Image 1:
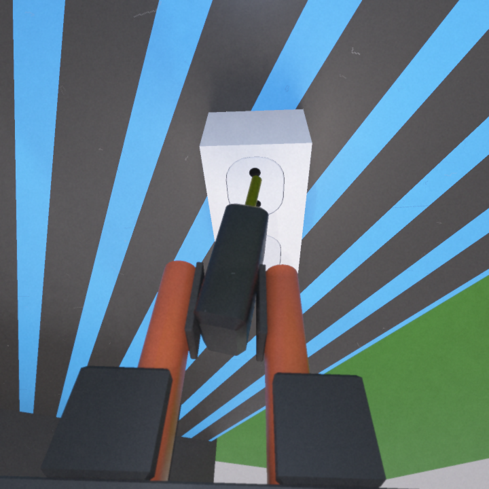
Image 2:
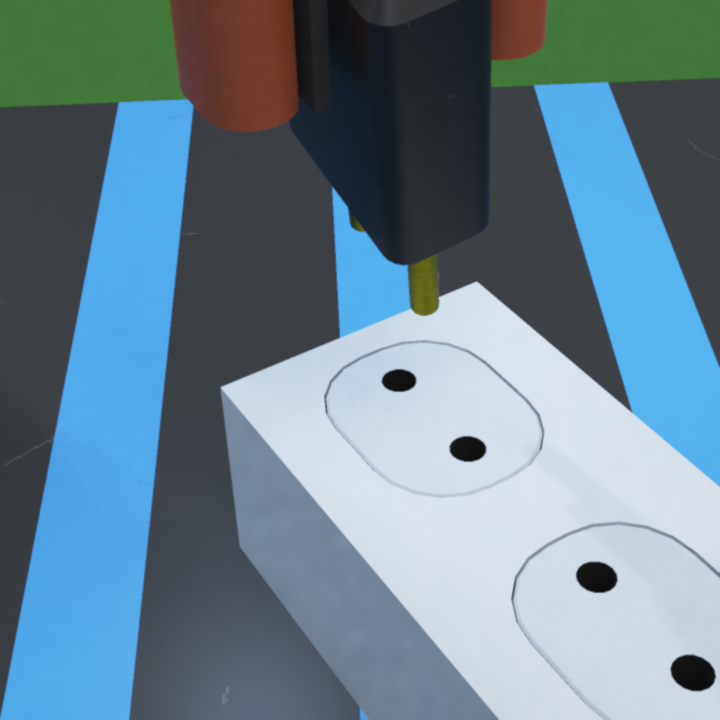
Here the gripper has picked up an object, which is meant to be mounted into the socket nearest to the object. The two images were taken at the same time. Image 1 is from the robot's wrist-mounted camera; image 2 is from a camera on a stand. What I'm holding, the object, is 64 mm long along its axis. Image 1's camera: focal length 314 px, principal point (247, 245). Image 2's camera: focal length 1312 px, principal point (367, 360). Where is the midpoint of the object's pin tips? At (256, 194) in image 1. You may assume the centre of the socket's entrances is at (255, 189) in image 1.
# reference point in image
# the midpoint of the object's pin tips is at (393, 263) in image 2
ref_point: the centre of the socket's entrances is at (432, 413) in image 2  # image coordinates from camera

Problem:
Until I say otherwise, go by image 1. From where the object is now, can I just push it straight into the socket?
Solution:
Not yet. Tilt the object's rear end 10° right and 12° towards the camera, pivoting on its tip. Twist it 4° counterclockwise, as seen from its rear end. Move the object 0.0120 m away from the camera. Then guide it straight in.
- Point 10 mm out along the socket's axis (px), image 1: (255, 201)
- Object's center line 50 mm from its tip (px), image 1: (230, 300)
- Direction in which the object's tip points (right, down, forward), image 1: [0.19, -0.82, 0.54]
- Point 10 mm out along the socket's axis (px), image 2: (433, 365)
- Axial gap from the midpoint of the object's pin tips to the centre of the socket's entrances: 0.0216 m
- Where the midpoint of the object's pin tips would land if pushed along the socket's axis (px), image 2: (394, 370)
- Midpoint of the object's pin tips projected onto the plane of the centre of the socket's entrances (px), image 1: (256, 168)
